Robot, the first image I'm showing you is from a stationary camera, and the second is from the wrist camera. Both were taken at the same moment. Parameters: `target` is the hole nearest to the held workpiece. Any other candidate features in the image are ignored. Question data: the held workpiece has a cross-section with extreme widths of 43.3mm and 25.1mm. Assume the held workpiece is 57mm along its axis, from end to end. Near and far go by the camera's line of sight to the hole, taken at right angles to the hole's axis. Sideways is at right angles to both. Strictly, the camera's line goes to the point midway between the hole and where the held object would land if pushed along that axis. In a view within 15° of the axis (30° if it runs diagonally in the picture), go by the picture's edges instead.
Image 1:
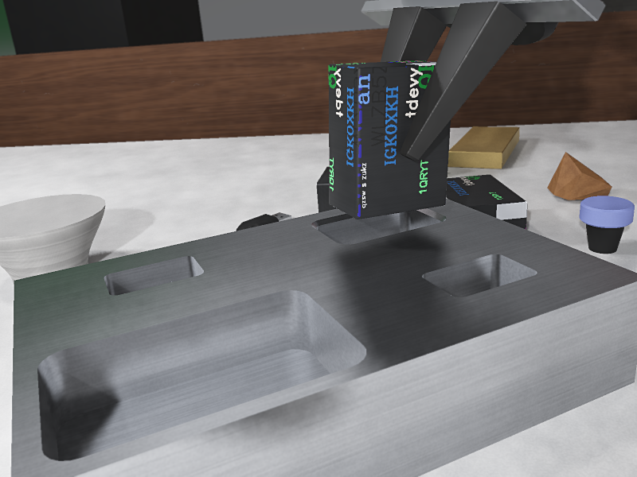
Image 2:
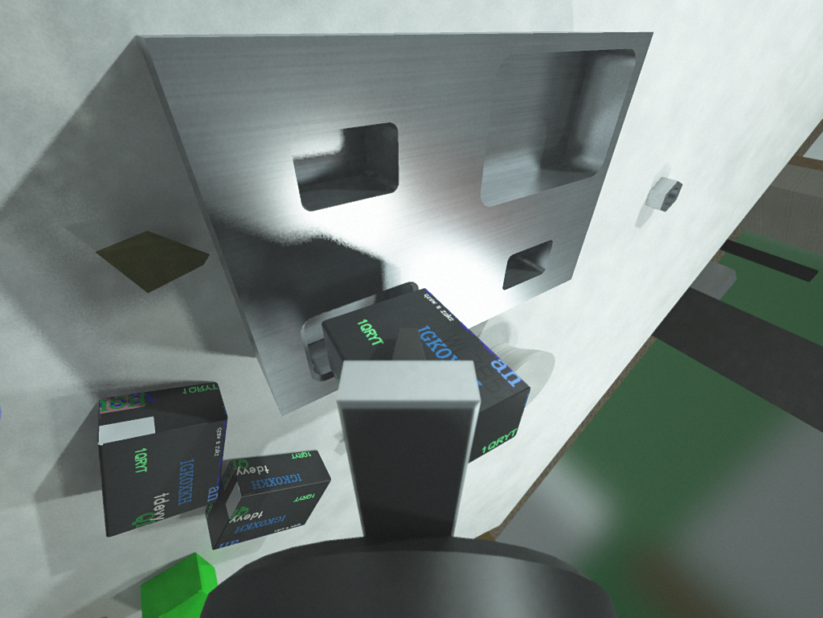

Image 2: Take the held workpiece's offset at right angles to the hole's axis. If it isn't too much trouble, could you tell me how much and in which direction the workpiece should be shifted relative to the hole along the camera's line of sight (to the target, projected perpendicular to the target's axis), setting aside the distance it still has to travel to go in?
7.9 mm away from the camera
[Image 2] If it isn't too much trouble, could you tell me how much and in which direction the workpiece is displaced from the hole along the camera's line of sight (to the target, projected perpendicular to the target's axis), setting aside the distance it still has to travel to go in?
7.9 mm toward the camera
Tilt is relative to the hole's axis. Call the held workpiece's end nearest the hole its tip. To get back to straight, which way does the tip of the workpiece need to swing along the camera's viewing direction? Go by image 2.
Toward the camera
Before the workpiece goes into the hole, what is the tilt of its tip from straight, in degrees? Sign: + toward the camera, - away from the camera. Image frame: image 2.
-2°
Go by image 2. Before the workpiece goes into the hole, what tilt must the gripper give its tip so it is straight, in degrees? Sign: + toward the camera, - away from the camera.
+2°
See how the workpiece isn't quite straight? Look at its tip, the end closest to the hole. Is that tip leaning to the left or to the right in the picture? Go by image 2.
Right
